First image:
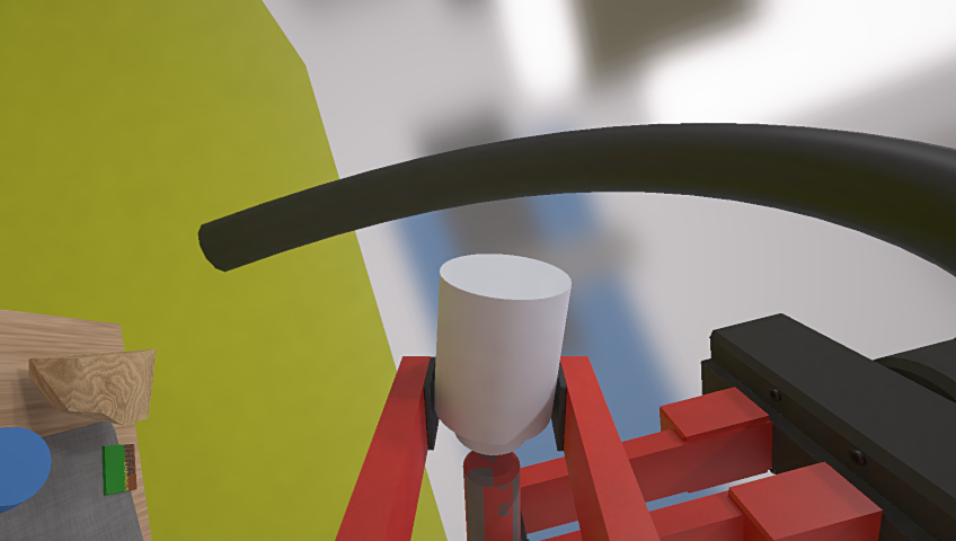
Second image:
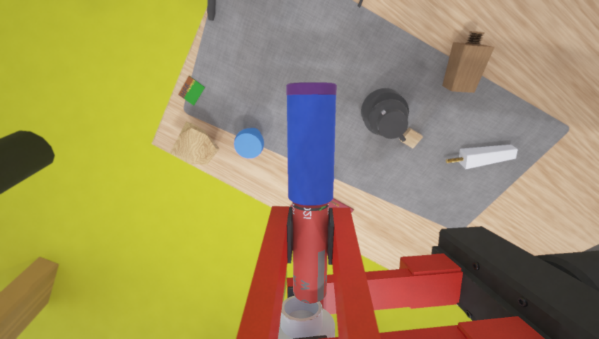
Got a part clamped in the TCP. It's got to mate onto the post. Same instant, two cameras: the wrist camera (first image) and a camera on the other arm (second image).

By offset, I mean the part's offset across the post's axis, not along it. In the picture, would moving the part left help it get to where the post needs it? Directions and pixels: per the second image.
No

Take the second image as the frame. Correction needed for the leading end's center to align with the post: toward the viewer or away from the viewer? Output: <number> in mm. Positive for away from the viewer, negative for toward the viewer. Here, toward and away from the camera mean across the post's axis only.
0.4

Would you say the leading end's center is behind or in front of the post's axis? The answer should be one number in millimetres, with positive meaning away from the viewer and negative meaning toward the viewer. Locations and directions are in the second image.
-0.4
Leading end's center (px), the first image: (490, 429)
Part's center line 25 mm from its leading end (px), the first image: (496, 362)
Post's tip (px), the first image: (491, 459)

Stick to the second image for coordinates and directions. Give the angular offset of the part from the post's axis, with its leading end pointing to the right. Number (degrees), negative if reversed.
-1
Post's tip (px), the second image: (309, 294)

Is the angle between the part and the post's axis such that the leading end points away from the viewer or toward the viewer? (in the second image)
Away
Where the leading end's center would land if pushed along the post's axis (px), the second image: (301, 294)
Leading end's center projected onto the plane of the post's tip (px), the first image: (490, 449)
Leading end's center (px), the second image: (301, 306)
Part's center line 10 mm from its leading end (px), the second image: (301, 323)
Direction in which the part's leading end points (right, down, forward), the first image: [-0.07, 0.94, 0.33]
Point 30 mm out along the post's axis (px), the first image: (489, 379)
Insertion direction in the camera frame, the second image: [0.00, -0.97, -0.23]
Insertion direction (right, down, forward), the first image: [0.03, 0.94, 0.33]
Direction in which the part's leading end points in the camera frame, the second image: [-0.01, -0.99, -0.13]
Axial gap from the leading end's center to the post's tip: 7.9 mm

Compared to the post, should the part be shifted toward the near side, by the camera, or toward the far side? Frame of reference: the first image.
Toward the near side, 4.8 mm.
